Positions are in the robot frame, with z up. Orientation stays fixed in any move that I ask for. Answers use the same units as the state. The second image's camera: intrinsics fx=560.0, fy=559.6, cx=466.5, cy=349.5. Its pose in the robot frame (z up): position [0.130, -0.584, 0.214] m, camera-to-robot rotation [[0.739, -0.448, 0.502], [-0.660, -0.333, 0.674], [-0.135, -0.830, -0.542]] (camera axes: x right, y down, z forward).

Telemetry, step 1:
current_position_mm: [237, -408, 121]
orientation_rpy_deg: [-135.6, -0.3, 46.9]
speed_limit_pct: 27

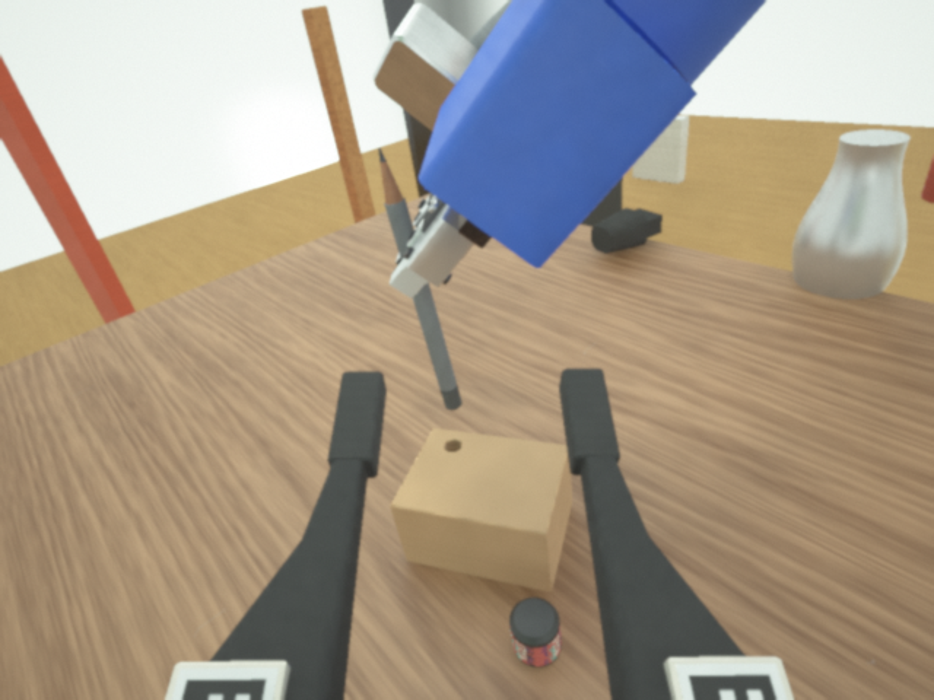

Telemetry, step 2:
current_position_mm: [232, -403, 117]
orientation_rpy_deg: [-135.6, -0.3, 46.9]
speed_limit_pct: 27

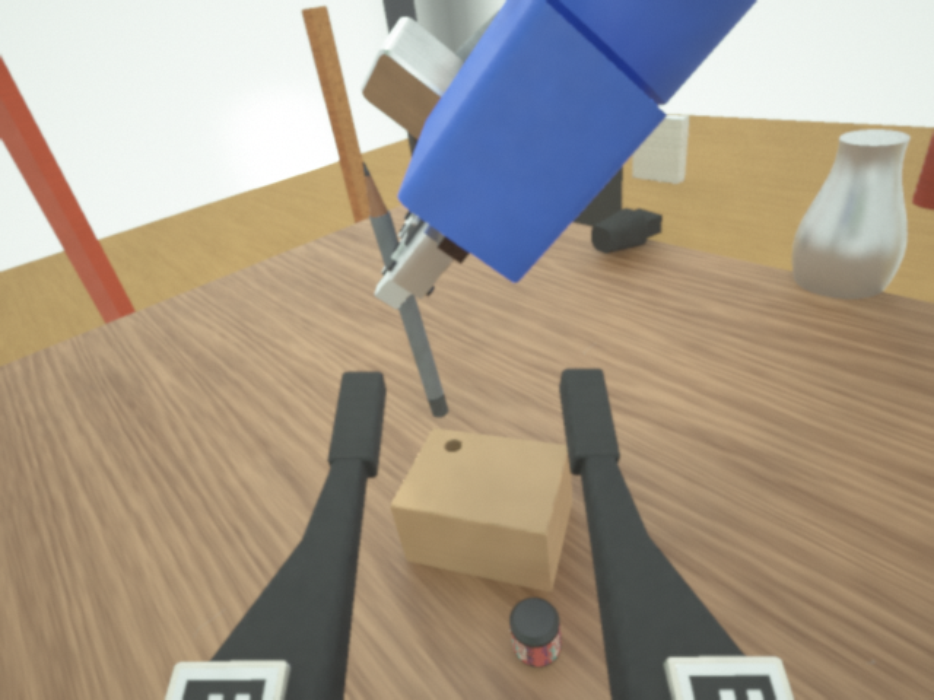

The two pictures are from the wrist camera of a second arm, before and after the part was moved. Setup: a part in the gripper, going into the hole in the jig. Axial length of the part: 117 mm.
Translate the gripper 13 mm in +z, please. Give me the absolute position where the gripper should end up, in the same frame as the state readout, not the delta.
[232, -403, 130]
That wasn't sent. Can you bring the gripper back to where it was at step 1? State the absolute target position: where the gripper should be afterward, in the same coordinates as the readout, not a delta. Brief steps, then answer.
Now at [232, -403, 117]
Move by [5, -5, 4]
x: 232 + 5 = 237
y: -403 - 5 = -408
z: 117 + 4 = 121
=> [237, -408, 121]
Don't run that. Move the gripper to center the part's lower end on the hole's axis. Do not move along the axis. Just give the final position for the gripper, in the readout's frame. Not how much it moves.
[239, -397, 117]
